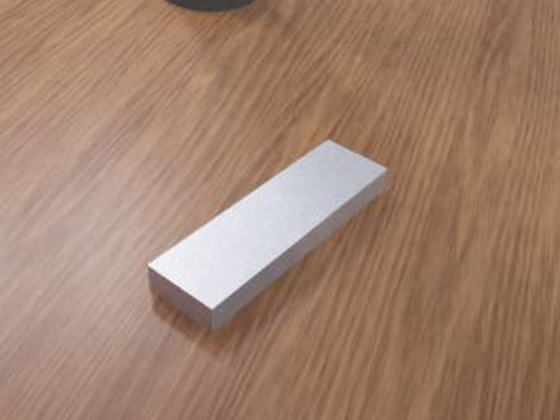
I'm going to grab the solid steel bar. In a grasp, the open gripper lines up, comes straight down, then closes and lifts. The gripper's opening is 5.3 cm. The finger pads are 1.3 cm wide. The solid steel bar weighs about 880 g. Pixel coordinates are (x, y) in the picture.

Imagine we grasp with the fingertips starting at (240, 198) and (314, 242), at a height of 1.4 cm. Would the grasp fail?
No.
